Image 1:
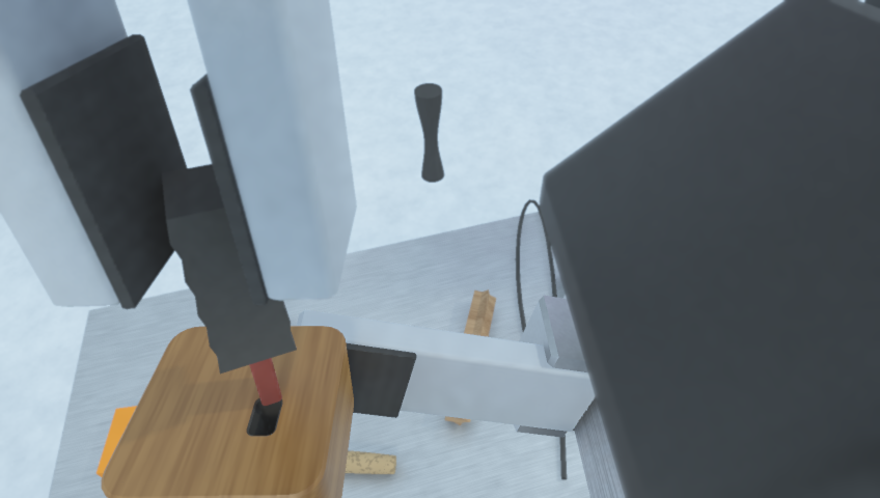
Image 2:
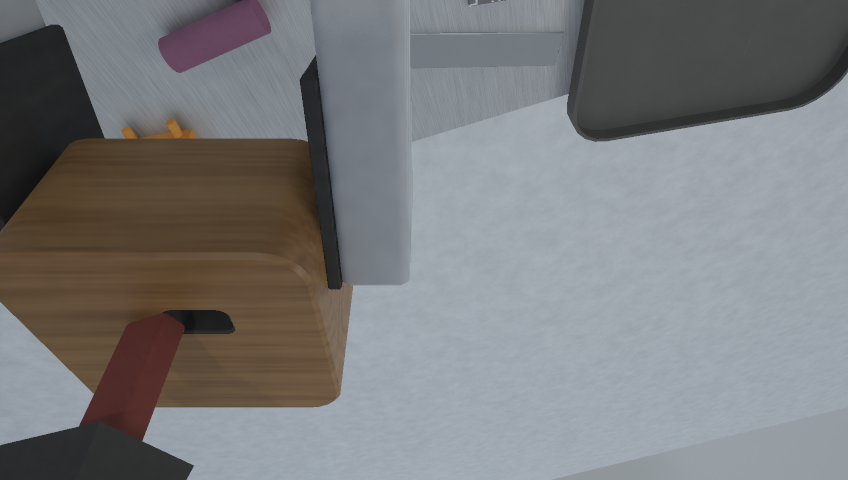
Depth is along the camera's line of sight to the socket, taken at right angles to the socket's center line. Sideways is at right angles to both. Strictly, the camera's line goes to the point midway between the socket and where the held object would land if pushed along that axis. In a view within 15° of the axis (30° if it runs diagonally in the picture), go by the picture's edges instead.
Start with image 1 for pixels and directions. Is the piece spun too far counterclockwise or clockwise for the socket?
Counterclockwise
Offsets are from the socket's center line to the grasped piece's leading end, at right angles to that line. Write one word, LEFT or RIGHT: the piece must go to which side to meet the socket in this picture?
LEFT
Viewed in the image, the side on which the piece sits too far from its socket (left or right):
Right
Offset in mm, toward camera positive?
-4.0 mm
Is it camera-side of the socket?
No.
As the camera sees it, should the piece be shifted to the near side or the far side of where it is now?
the near side
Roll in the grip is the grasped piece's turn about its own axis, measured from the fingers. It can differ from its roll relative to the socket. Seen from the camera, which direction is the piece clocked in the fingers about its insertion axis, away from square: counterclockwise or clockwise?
counterclockwise
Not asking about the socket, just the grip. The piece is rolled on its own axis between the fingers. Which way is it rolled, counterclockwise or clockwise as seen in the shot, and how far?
Counterclockwise, 23.8°
